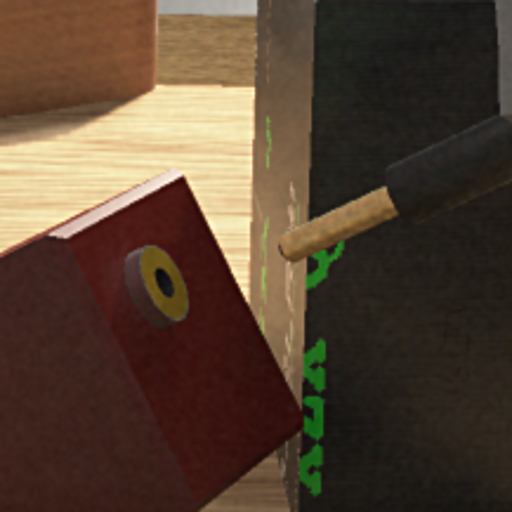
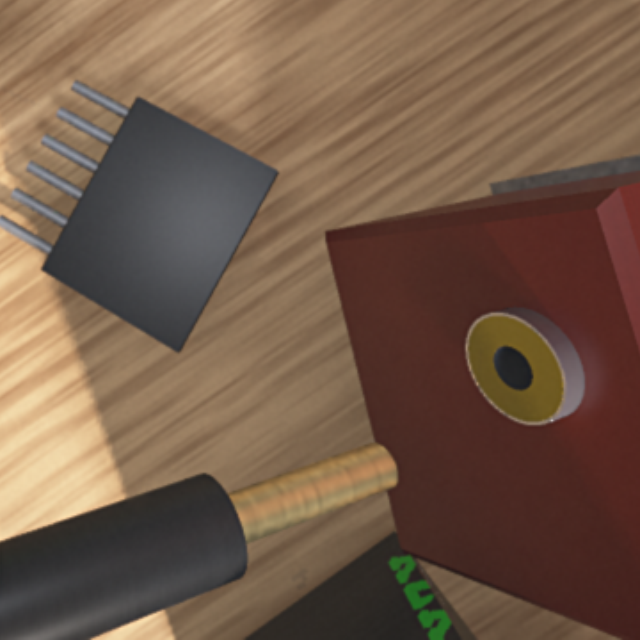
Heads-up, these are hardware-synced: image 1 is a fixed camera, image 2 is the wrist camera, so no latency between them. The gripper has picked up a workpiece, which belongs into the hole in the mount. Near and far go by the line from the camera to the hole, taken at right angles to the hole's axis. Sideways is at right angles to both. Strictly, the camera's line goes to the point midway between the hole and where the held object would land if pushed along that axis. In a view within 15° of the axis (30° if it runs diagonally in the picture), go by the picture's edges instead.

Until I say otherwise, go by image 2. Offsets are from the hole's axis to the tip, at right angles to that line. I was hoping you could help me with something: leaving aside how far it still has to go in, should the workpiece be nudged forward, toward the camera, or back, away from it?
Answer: forward

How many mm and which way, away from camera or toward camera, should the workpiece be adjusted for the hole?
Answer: 4.7 mm toward the camera.

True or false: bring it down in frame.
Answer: False

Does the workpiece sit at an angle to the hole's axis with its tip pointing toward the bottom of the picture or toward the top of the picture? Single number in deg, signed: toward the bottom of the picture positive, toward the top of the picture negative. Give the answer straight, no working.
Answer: 0
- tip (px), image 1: (284, 250)
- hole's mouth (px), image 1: (164, 282)
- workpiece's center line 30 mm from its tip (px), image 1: (483, 157)
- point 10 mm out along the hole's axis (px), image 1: (227, 253)
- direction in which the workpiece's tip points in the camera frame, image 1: [-0.81, 0.39, 0.43]
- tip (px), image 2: (385, 463)
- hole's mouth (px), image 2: (512, 368)
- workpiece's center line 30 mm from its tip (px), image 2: (85, 573)
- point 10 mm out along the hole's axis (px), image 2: (435, 394)
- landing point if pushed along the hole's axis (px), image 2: (501, 420)
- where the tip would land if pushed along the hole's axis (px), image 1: (190, 294)
